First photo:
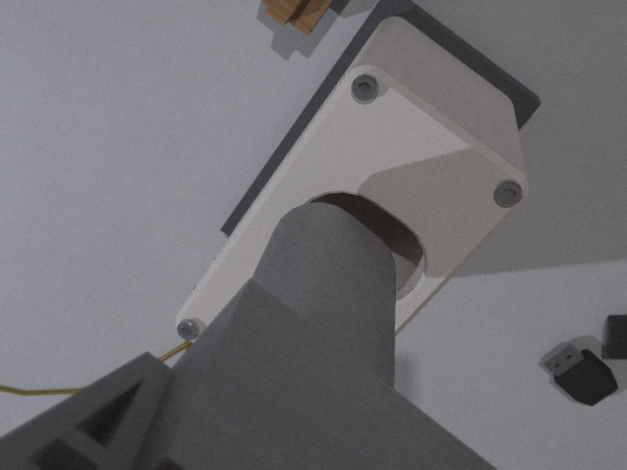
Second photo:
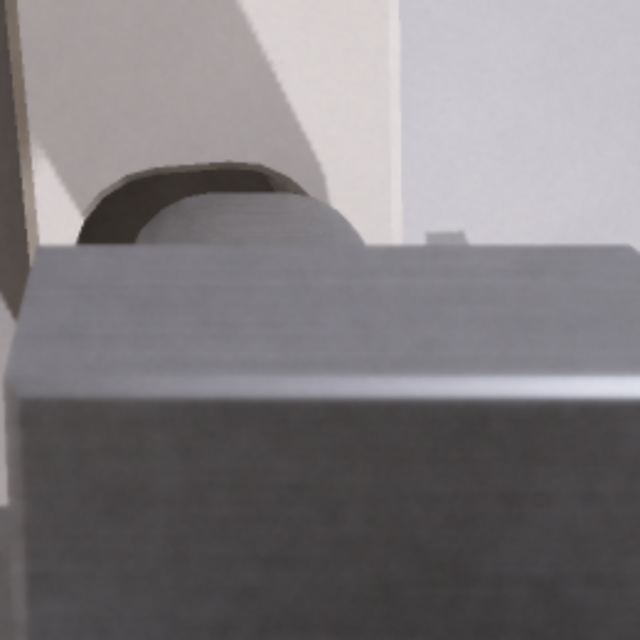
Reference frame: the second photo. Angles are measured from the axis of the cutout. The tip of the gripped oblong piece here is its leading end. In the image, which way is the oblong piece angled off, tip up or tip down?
Tip up
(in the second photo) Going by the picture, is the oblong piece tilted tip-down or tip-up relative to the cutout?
tip-up
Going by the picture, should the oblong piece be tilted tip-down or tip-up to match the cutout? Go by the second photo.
tip-down
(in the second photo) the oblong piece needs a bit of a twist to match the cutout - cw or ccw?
ccw
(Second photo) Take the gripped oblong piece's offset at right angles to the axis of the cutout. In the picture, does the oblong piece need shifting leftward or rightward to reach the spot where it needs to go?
It needs shifting leftward.
